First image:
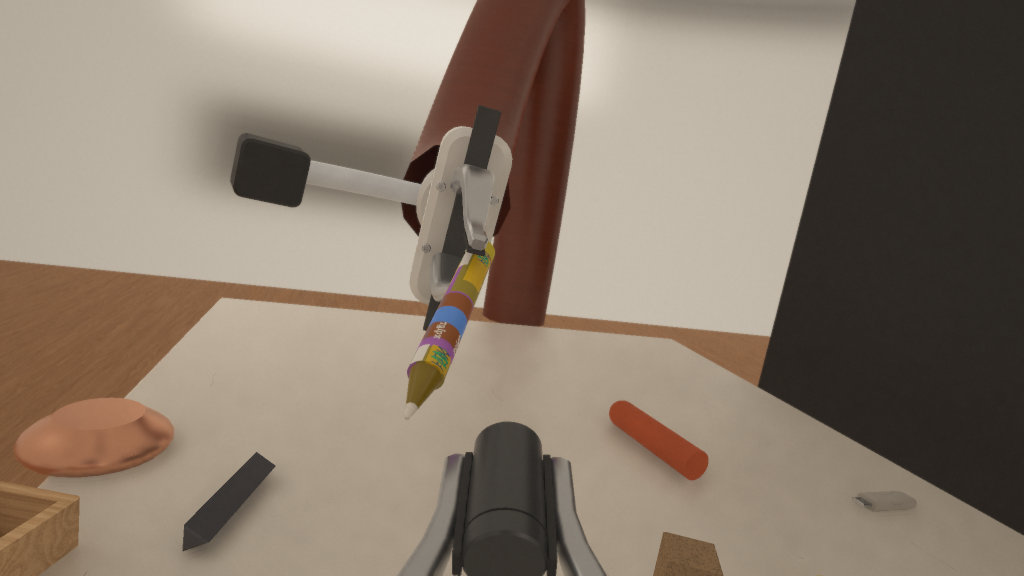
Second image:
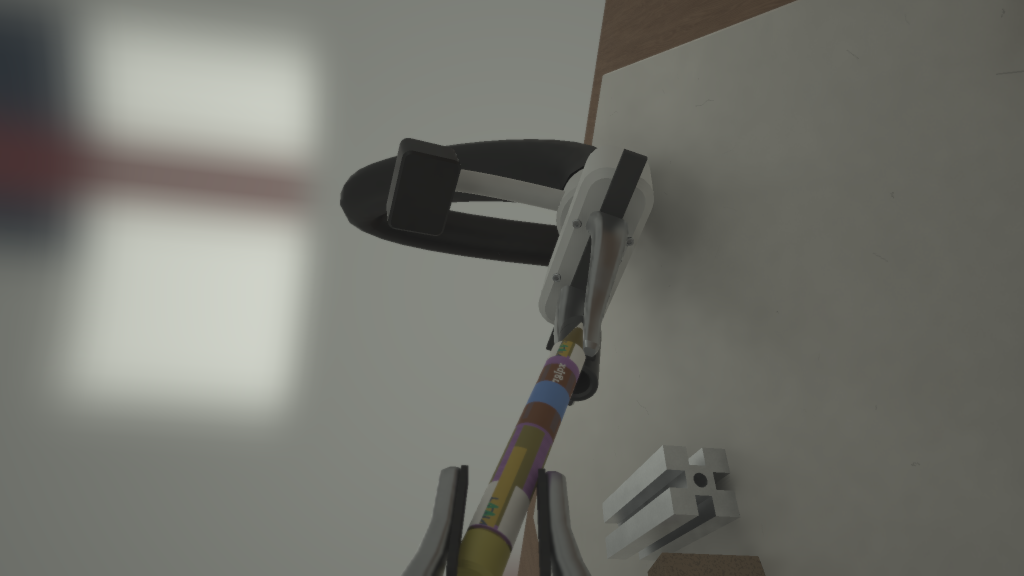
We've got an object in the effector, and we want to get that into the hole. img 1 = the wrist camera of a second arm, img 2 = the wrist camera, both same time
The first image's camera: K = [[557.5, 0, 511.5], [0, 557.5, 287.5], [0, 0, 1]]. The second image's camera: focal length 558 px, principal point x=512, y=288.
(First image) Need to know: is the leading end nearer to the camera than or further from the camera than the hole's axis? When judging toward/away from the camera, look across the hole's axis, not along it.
nearer

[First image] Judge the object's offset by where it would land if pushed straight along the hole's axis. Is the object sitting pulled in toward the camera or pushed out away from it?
Pulled in toward the camera, 3 mm.

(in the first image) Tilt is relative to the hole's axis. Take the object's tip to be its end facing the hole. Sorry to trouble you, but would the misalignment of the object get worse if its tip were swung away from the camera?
Yes

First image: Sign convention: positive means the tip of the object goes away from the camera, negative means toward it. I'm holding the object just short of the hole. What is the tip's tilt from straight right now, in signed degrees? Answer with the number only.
9

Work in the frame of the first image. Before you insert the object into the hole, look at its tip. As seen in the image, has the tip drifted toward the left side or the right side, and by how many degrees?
The left side, 7 degrees

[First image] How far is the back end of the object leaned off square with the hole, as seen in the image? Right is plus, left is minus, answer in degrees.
7°
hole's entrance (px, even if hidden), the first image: x=508, y=448
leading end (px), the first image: x=406, y=418
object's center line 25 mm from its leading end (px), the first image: x=433, y=358
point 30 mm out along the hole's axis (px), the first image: x=510, y=383
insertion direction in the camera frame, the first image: [-0.02, 0.41, -0.91]
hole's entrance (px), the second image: x=574, y=383
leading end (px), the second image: x=581, y=323
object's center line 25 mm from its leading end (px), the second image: x=561, y=370
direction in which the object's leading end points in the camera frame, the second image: [0.34, -0.52, 0.78]
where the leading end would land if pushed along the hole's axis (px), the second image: x=582, y=320
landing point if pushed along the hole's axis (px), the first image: x=404, y=424

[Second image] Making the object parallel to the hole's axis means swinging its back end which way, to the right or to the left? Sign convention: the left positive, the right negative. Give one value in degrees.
-10

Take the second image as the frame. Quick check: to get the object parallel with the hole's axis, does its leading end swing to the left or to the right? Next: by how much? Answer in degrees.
10 degrees left
